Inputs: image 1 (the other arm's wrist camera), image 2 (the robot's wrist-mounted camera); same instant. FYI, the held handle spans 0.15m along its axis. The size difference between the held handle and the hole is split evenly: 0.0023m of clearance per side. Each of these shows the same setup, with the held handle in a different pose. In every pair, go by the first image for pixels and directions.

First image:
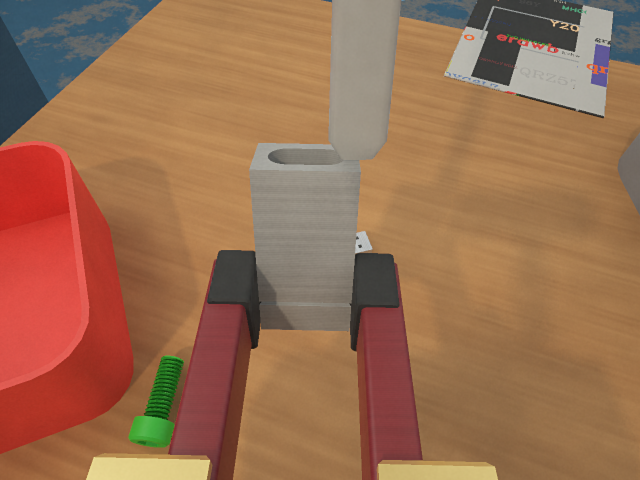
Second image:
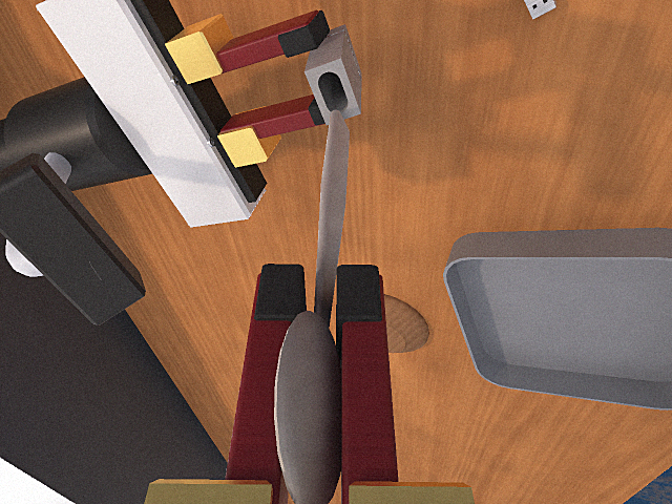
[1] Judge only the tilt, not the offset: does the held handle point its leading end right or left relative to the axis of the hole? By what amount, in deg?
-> 0 degrees
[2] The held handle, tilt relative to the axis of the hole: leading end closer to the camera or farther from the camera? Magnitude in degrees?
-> 0 degrees
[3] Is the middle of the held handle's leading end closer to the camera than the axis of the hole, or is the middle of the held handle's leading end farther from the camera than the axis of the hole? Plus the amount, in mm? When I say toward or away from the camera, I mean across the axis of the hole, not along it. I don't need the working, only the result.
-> closer, 0.8 mm
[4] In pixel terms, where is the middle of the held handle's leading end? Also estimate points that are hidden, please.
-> (356, 157)
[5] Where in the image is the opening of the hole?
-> (306, 156)
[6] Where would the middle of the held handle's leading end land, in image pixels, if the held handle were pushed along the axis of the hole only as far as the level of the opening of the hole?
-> (356, 159)
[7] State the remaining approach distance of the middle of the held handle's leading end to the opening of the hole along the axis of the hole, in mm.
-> 0.5 mm

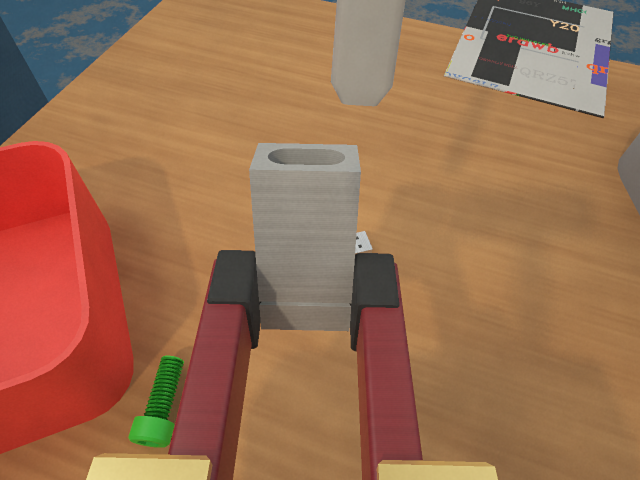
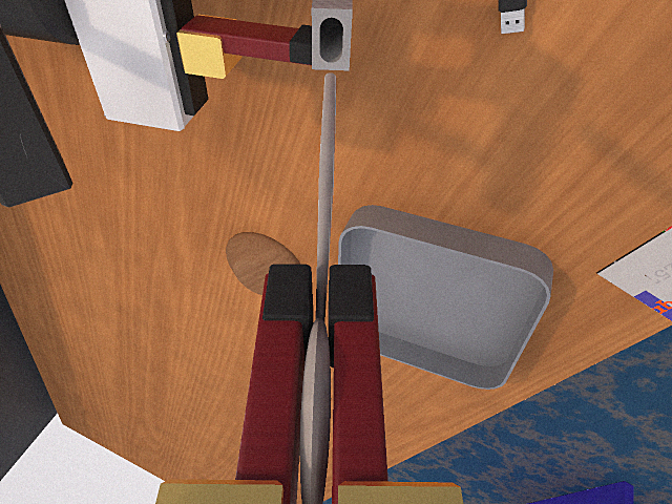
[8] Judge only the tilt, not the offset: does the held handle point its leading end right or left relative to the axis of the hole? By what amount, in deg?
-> left, 3 degrees
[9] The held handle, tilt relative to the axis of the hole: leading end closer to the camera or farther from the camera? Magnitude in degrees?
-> 0 degrees
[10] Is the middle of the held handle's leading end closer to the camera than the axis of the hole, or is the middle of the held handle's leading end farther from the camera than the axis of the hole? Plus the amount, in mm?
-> farther, 0.5 mm
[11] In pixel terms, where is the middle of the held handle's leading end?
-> (359, 103)
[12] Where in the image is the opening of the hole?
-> (306, 156)
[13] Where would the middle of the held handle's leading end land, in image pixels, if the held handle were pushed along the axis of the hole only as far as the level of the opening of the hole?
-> (356, 157)
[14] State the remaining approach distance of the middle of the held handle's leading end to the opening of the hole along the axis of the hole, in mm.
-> 11.9 mm
